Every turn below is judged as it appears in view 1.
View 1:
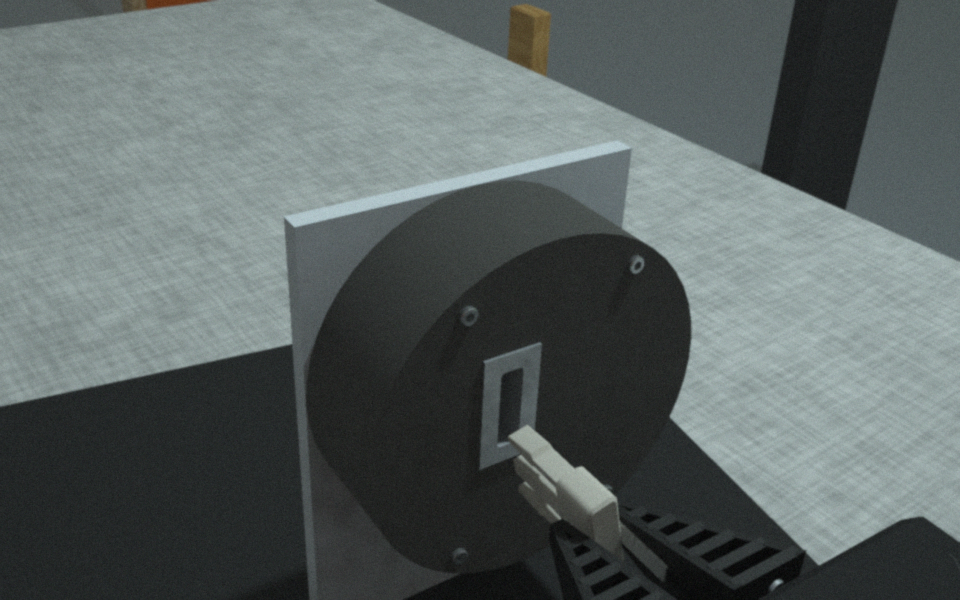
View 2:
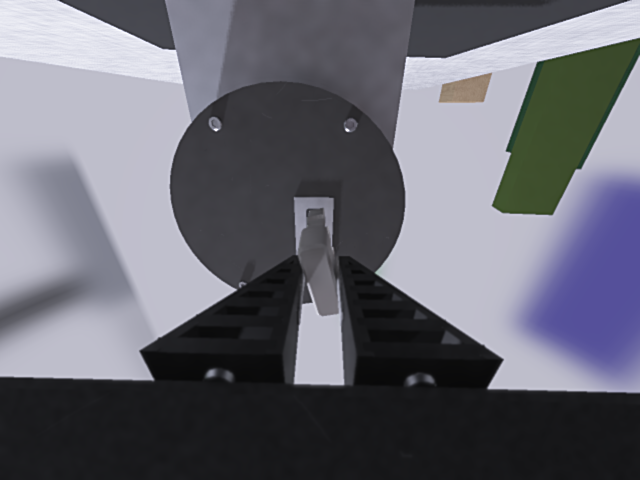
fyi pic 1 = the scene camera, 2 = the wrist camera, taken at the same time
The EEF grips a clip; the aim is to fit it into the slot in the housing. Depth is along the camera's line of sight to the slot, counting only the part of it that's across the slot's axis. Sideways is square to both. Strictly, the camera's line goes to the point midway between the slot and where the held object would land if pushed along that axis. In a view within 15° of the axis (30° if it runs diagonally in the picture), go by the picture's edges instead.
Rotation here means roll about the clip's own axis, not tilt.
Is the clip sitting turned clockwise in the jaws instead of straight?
No
